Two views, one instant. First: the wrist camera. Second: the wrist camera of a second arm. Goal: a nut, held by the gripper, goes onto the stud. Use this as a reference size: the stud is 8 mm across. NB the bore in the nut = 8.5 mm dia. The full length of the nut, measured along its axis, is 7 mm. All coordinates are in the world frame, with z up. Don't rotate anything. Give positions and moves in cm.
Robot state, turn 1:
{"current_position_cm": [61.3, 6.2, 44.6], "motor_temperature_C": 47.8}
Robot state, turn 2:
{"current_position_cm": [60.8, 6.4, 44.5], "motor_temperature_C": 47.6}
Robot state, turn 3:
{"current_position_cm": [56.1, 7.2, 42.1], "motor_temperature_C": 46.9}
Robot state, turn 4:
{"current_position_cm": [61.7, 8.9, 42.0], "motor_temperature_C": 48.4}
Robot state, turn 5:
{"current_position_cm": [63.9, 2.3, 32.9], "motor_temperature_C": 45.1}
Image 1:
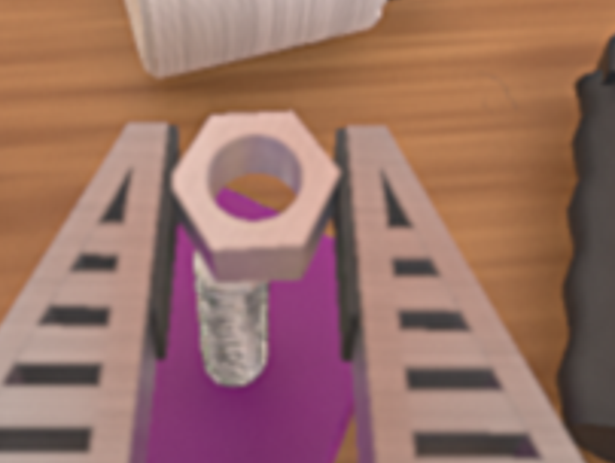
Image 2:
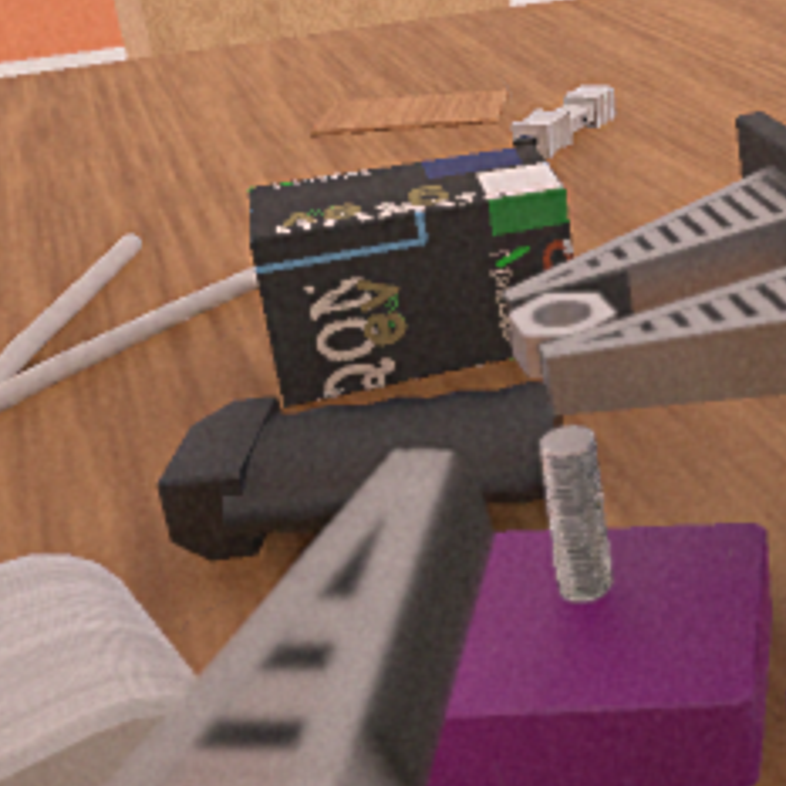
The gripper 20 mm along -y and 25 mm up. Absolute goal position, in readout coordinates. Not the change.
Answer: [63.9, 0.3, 35.4]

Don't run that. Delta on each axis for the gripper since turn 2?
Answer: [3.1, -4.1, -11.6]

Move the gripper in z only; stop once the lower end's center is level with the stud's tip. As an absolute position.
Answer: [63.9, 2.3, 31.7]
